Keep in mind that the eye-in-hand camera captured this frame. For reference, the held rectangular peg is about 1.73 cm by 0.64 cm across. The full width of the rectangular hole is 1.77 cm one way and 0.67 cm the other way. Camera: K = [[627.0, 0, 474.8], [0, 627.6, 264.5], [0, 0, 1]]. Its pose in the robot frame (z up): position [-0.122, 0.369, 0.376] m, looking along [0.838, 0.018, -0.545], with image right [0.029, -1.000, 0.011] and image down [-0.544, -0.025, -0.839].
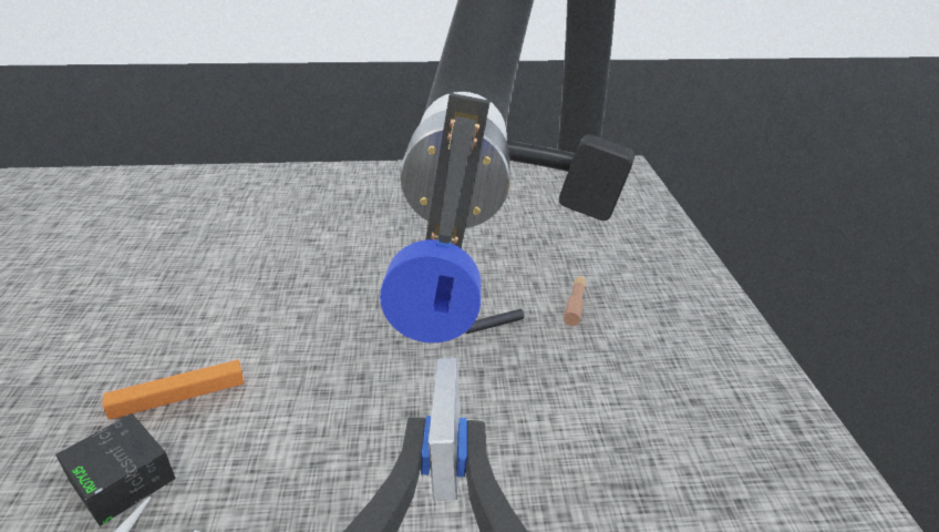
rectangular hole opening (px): [443, 294]
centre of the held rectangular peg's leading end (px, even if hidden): [448, 382]
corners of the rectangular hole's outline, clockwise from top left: [439, 274], [454, 277], [447, 313], [432, 310]
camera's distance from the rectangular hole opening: 26.7 cm
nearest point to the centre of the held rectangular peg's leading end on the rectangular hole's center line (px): [429, 390]
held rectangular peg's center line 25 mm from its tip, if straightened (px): [443, 434]
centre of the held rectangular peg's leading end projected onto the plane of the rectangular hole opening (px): [459, 287]

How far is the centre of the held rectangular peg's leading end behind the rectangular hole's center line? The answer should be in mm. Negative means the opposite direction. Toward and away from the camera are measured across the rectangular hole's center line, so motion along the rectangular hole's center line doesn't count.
-4.3

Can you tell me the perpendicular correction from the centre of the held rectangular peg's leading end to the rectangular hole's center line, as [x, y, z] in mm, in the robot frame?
[-0.4, 6.6, -3.5]

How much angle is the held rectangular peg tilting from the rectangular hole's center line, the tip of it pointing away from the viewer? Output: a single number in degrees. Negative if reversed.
+11

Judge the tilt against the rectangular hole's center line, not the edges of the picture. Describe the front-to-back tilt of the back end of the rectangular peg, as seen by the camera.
Leaning toward the camera

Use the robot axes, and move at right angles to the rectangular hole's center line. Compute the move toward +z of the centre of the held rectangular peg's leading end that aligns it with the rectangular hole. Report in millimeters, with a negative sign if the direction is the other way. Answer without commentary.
-3.5

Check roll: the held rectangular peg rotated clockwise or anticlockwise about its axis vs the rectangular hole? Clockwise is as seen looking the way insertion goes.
anticlockwise

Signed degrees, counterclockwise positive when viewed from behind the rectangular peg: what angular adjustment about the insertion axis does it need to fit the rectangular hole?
-14

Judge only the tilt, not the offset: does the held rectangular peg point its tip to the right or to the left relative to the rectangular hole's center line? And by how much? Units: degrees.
1° left

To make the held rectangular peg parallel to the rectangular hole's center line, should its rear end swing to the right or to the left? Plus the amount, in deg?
1° left

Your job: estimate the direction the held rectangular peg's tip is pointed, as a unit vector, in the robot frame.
[0.95, 0.04, -0.30]

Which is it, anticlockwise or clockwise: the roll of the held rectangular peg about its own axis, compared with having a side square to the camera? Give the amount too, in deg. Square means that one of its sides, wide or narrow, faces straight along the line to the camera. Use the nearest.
7° anticlockwise

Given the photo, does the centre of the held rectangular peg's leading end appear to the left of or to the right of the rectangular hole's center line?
right

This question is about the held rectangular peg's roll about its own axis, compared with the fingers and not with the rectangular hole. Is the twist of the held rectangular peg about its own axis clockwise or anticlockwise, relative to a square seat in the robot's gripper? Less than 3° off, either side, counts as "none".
anticlockwise
